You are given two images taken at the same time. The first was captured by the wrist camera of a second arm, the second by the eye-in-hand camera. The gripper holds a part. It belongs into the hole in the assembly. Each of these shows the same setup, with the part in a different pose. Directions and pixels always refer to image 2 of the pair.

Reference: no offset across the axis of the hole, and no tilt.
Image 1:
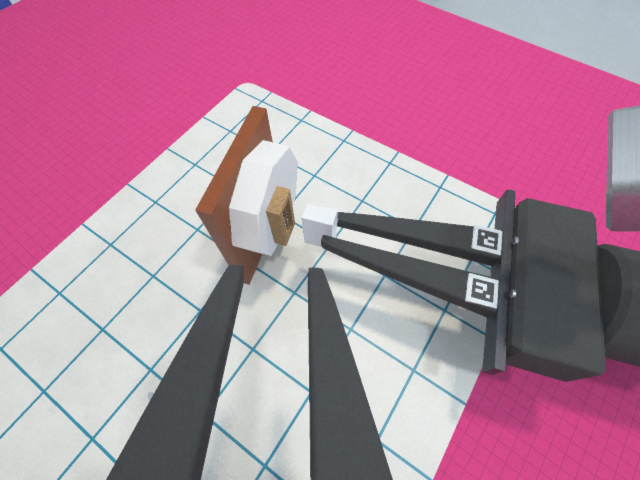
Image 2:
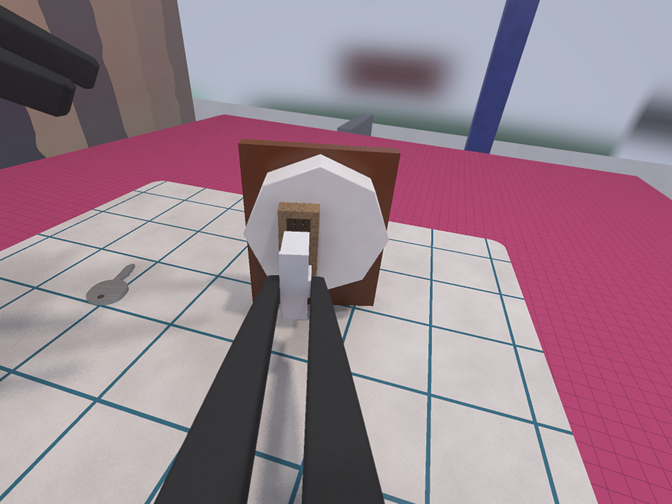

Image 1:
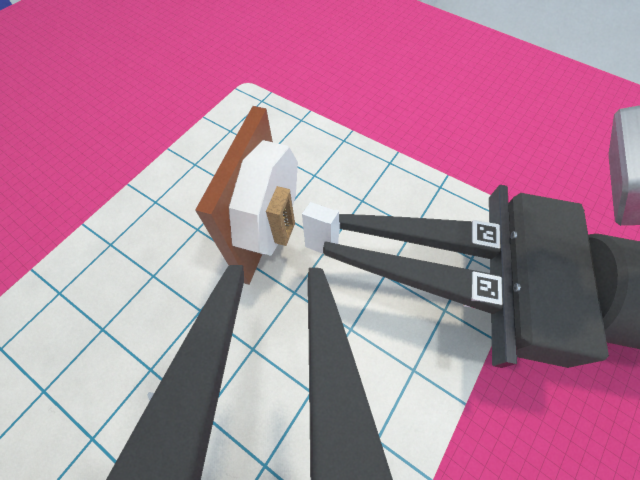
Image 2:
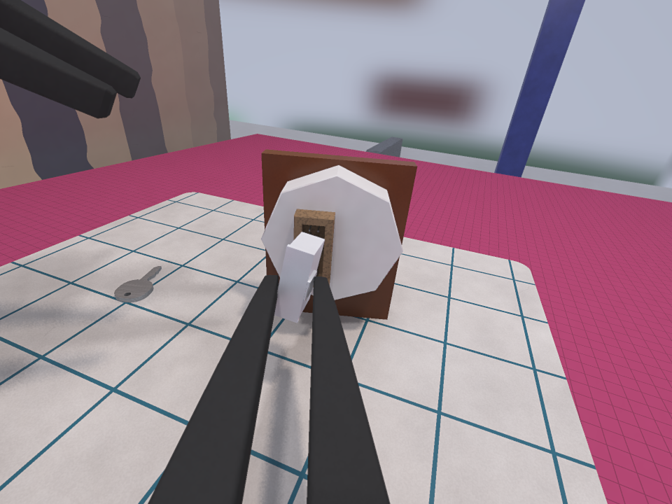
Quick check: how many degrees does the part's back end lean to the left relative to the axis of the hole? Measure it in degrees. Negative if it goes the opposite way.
10.2

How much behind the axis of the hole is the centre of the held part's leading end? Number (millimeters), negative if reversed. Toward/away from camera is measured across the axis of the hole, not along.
-1.1

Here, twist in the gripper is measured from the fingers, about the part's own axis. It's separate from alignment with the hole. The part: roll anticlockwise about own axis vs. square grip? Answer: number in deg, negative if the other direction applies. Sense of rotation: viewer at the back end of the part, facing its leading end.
-10.8

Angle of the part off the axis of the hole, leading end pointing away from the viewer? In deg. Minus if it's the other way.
3.9
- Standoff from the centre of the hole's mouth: 13.6 mm
